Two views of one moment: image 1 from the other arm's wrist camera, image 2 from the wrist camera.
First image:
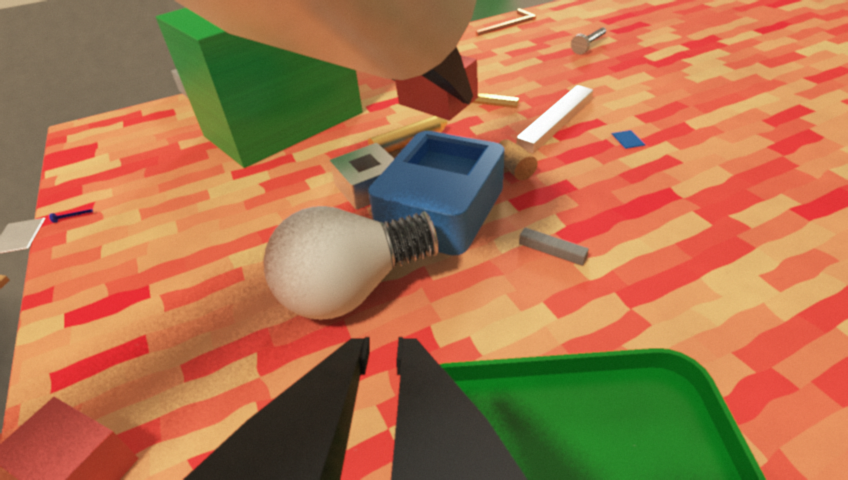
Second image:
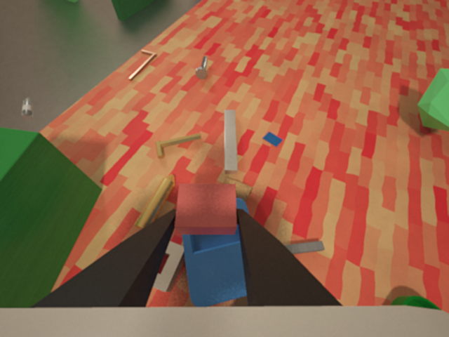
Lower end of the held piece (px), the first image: (438, 101)
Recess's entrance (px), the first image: (446, 153)
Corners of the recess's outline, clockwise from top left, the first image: (427, 135), (485, 146), (466, 173), (406, 160)
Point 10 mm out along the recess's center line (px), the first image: (445, 140)
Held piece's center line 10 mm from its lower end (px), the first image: (436, 86)
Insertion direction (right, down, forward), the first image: [0.07, 0.74, 0.67]
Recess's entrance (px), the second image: (214, 227)
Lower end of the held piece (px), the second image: (208, 214)
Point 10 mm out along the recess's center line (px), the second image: (214, 223)
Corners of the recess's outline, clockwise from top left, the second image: (189, 215), (232, 205), (241, 239), (194, 251)
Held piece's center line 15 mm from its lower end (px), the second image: (207, 208)
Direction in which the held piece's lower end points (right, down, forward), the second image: [-0.02, 0.46, 0.89]
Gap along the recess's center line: 36.3 mm
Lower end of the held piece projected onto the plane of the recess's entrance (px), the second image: (210, 228)
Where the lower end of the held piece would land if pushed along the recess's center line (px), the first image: (440, 152)
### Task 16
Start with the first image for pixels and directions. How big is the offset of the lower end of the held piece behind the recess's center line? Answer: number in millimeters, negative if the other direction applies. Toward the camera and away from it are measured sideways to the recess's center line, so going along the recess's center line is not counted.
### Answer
1.8
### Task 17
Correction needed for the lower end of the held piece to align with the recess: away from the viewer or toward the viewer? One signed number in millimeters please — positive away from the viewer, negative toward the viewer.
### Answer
-1.8
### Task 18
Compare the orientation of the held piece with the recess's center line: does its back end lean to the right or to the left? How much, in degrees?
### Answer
Left, 2.2 deg
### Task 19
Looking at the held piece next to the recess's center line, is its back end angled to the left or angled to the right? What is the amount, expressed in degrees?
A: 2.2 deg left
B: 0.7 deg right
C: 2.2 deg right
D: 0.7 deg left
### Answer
A
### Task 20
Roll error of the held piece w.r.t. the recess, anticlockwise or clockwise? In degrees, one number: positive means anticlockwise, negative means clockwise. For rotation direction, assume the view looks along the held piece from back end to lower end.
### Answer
-13.2
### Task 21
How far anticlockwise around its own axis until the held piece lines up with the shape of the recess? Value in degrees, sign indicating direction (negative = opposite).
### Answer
13.2
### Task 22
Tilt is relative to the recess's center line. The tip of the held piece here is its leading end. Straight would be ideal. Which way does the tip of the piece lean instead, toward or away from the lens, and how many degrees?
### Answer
Away from the lens, 3.2°
